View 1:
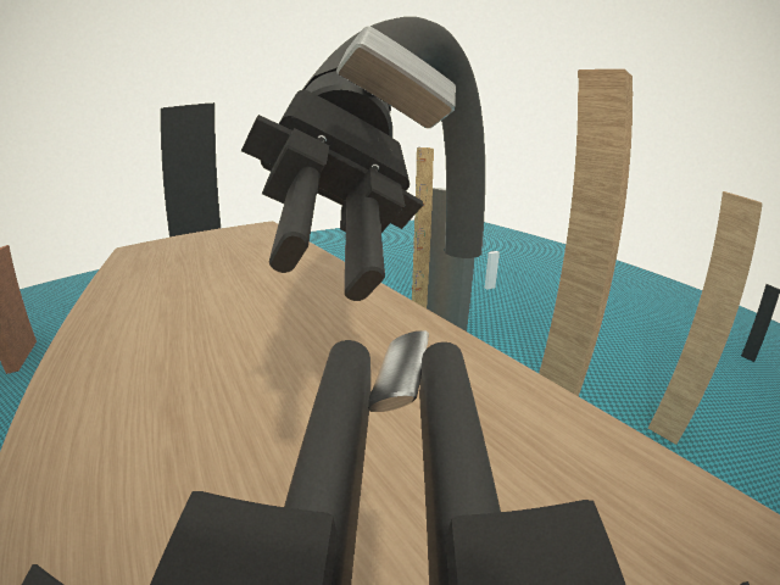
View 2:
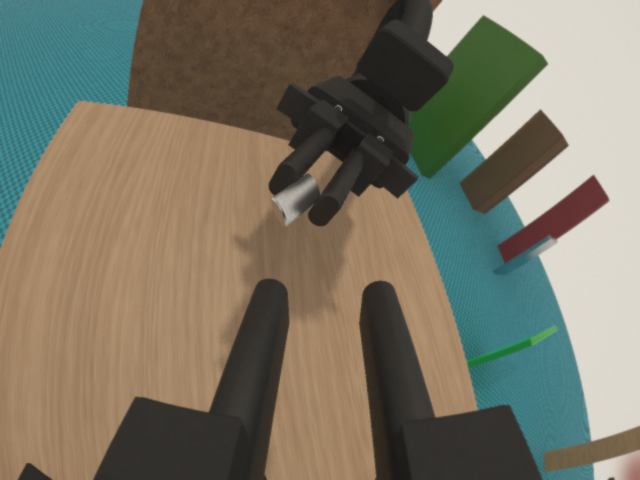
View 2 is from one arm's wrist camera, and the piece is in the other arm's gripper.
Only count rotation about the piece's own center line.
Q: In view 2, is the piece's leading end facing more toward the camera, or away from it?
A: toward
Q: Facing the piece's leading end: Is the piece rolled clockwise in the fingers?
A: yes
